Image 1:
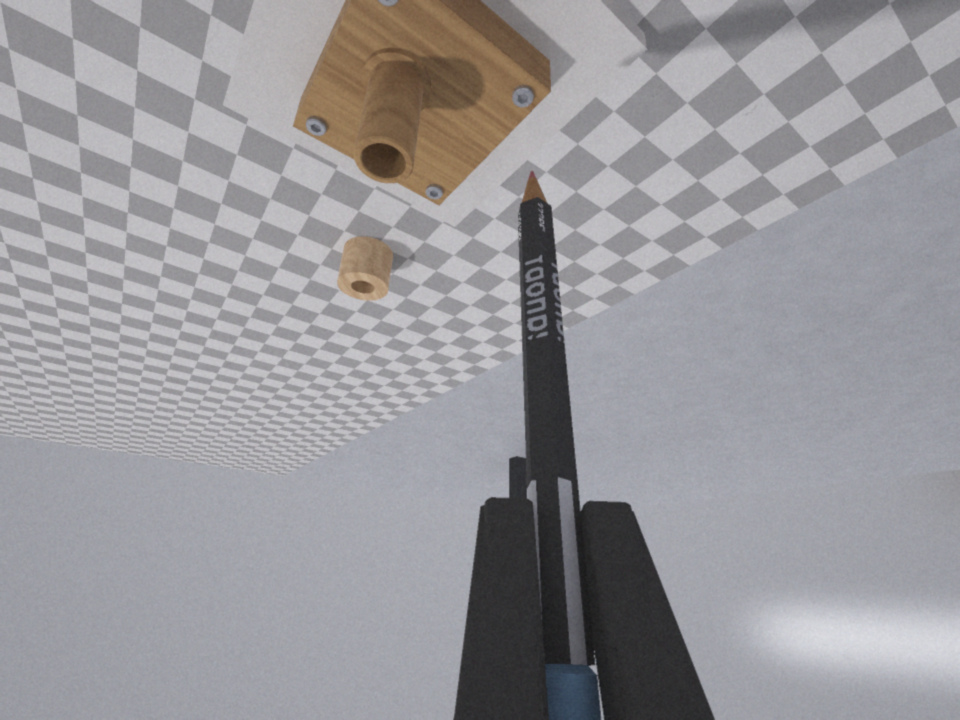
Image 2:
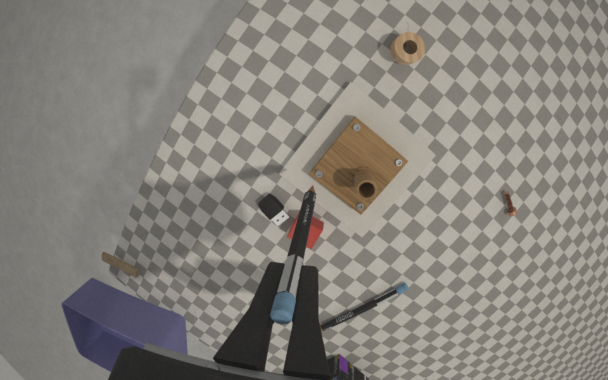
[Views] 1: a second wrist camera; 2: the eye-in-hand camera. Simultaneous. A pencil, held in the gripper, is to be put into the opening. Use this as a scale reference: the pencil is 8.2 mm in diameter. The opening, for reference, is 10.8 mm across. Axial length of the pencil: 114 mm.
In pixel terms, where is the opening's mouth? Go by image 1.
x=383, y=162
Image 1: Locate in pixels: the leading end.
x=531, y=172
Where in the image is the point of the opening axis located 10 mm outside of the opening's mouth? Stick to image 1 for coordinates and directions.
x=378, y=193
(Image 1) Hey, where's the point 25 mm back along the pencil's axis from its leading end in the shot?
x=536, y=242
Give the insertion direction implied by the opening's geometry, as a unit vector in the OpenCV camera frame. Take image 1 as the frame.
[0.04, -0.90, 0.42]
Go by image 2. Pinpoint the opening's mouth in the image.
x=366, y=190
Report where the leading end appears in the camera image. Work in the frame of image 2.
x=312, y=185
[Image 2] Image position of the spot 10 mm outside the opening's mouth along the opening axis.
x=367, y=194
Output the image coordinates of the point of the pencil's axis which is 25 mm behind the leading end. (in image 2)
x=308, y=203
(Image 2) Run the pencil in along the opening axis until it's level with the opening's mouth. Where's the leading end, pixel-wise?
x=312, y=185
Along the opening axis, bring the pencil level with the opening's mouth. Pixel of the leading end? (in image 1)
x=531, y=171
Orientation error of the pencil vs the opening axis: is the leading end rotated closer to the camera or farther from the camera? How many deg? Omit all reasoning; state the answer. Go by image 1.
9° farther
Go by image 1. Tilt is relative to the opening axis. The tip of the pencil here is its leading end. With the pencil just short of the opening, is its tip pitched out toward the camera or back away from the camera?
Back away from the camera
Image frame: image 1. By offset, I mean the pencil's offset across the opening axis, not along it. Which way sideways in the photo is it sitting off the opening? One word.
right
